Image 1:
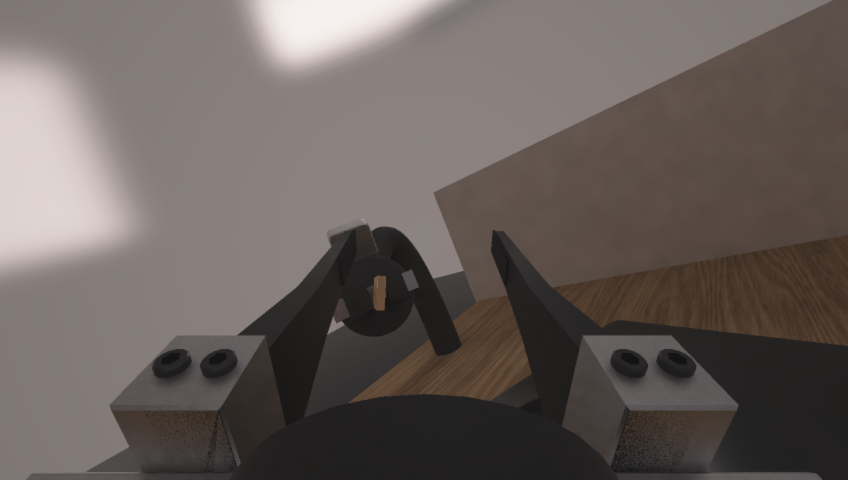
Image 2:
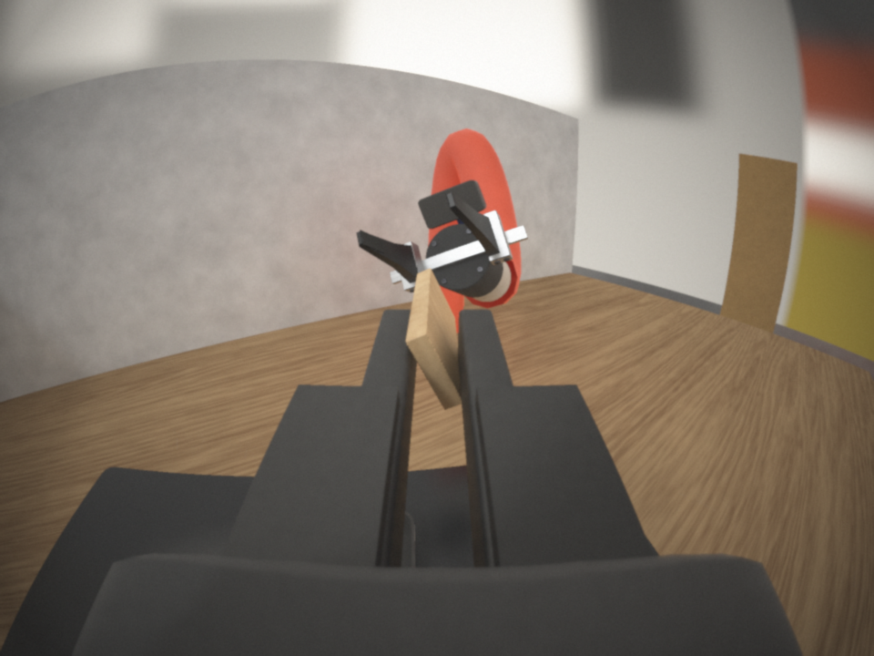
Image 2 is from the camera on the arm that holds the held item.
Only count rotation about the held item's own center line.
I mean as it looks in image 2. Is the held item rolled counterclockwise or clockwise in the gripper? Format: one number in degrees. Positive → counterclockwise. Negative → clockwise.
25
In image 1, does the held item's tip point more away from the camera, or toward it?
toward
